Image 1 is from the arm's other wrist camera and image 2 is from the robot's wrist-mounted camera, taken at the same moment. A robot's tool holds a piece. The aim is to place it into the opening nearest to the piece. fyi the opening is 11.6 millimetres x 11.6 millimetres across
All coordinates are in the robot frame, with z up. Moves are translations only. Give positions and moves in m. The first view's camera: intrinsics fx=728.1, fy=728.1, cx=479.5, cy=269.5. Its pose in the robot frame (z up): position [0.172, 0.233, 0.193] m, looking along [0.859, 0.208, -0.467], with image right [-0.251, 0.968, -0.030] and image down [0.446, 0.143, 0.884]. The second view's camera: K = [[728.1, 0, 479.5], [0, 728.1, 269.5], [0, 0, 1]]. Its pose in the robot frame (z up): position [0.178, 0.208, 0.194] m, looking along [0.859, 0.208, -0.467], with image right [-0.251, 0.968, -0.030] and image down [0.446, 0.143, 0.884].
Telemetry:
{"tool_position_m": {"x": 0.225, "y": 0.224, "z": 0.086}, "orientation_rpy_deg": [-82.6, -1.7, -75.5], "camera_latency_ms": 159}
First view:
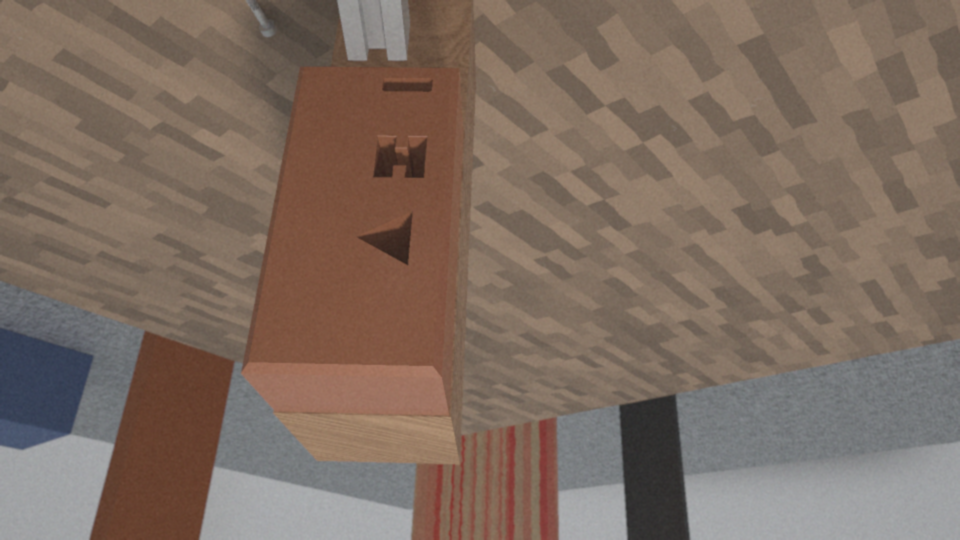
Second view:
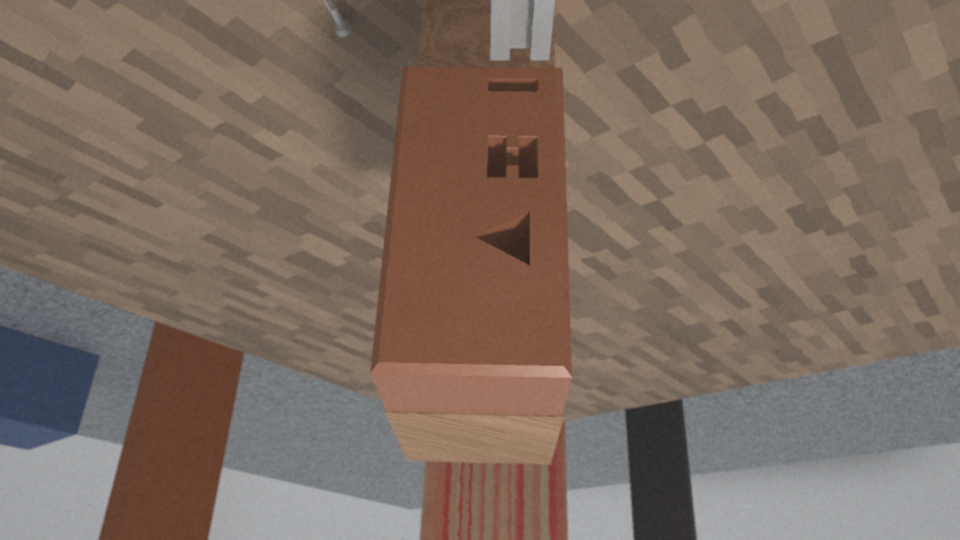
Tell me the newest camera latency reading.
159 ms

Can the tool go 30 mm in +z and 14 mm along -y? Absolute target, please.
{"x": 0.225, "y": 0.210, "z": 0.116}

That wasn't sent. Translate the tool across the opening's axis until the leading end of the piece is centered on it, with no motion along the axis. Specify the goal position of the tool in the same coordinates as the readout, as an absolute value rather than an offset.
{"x": 0.225, "y": 0.224, "z": 0.085}
